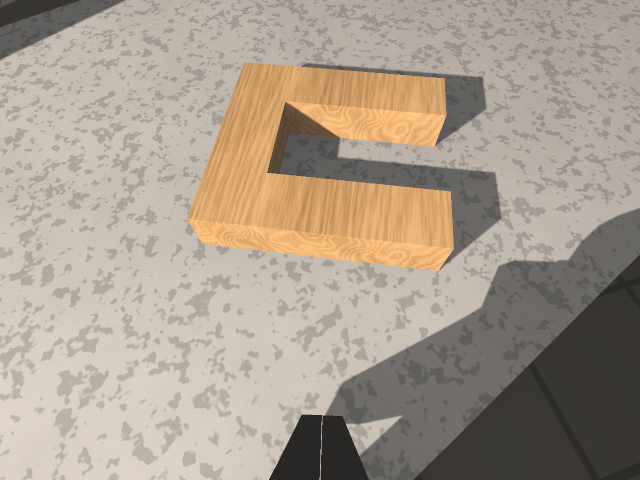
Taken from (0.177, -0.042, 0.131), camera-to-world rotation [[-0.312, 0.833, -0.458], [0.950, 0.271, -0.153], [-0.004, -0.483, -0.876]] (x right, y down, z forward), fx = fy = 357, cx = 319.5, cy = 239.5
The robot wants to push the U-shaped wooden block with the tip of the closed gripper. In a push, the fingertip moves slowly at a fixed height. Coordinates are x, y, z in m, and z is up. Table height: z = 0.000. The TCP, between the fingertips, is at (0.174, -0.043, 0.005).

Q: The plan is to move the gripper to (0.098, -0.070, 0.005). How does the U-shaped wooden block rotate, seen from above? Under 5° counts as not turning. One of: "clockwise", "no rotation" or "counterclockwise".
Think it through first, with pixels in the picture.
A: The push goes from (321, 425) to (316, 208).
In the picture, it goes mostly up.
The center of mass is at (316, 154). Projected to the push's height, it's at (317, 160).
The push's line passes through the center of mass.
Pushing up, through the center of mass, slides it with almost no turn.
Answer: no rotation

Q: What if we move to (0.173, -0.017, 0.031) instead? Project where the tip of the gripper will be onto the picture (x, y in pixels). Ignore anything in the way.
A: (427, 457)

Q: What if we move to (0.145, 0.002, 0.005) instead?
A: (479, 378)
